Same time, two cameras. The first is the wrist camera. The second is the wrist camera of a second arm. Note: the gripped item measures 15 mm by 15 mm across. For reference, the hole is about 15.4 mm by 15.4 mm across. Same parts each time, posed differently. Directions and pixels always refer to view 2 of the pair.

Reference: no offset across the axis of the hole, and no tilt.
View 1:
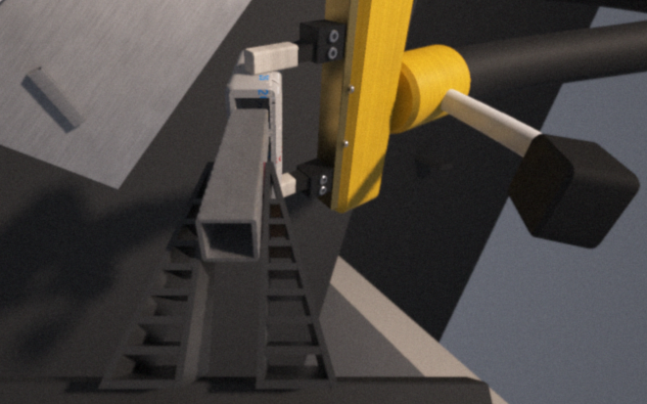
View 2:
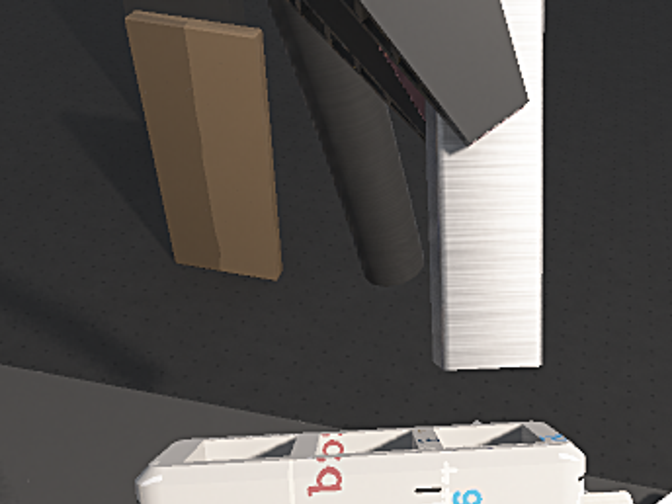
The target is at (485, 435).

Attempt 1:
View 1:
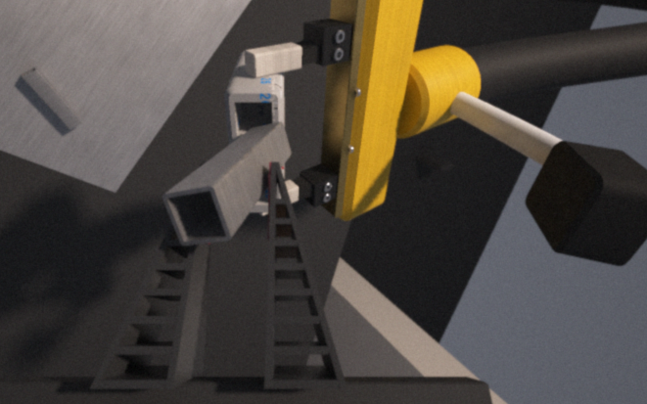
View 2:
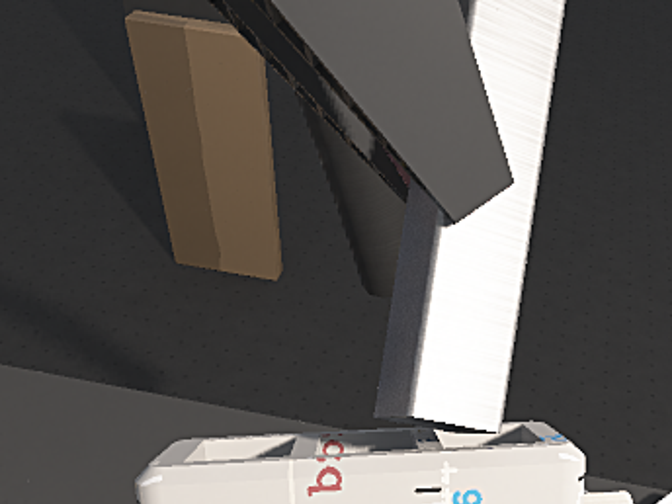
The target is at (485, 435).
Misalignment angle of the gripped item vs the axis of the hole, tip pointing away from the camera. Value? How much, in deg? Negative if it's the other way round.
-16
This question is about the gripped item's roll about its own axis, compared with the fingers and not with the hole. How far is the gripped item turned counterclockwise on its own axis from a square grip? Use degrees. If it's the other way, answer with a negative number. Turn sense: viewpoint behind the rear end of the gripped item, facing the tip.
16

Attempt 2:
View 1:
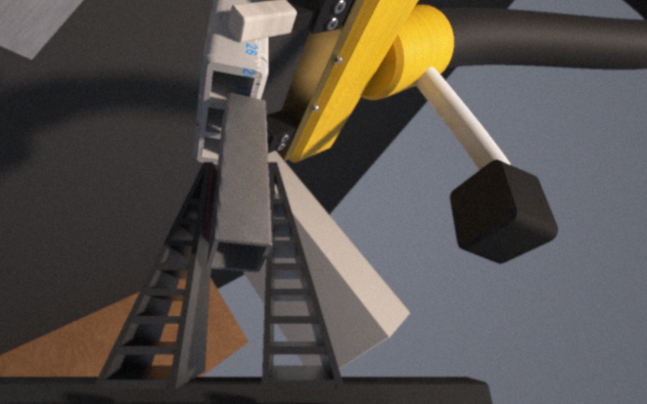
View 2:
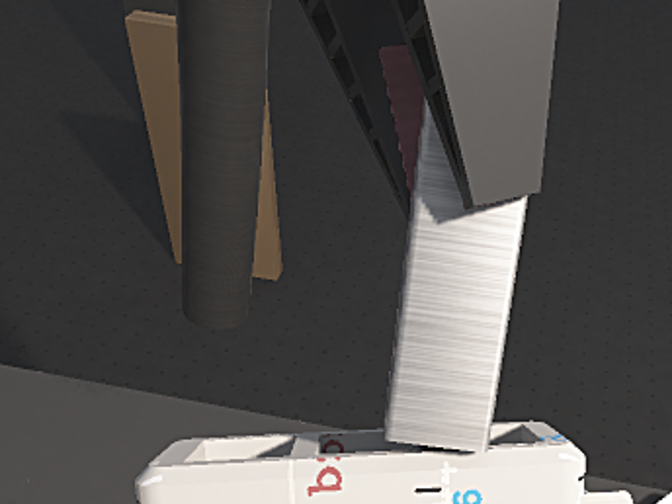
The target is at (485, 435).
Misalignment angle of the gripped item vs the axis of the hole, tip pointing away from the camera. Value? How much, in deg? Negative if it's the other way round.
-2
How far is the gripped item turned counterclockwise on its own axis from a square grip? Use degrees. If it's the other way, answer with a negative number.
-17

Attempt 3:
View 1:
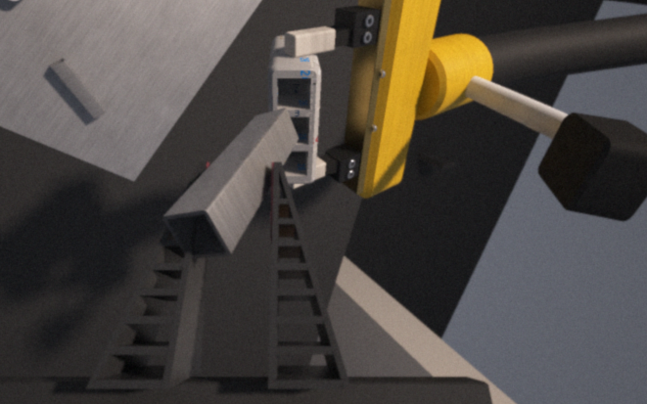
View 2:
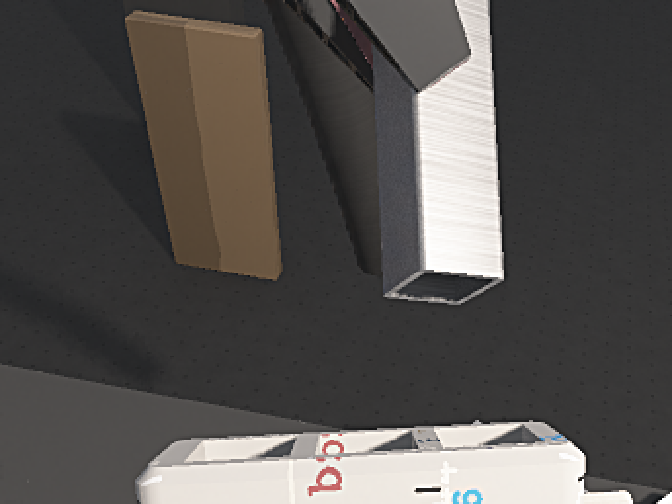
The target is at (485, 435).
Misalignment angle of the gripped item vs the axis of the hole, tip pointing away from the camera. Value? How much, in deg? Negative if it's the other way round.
-17
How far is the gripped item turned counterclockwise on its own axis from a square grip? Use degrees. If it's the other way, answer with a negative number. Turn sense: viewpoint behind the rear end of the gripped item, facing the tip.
23
